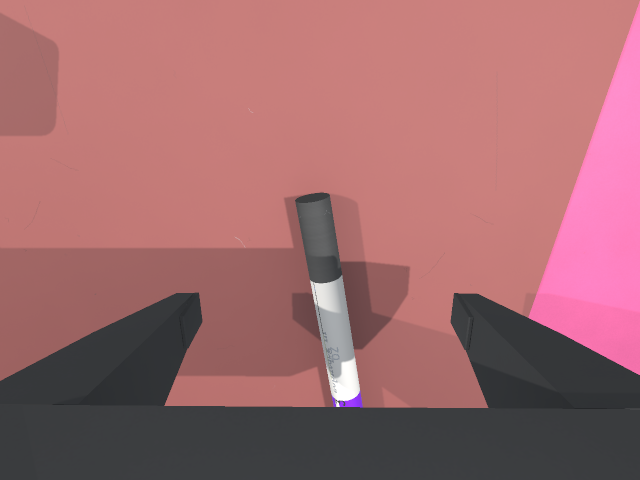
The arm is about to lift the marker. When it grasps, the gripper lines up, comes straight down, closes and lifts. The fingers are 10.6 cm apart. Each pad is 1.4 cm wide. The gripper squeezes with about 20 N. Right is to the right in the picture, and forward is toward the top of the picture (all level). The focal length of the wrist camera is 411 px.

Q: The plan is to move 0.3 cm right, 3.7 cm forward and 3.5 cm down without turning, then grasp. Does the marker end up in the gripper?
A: Yes.

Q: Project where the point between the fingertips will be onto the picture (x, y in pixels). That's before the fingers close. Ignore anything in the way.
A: [332, 201]

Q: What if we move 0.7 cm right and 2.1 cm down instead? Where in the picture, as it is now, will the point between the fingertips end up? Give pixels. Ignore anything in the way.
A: [341, 284]

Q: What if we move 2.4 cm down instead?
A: [326, 282]

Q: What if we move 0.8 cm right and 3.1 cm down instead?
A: [343, 276]

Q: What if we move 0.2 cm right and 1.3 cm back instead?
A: [330, 333]

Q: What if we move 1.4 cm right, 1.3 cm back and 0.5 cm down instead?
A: [357, 327]

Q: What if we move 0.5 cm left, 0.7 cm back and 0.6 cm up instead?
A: [313, 329]

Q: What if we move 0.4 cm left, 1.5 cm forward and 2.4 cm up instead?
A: [312, 302]
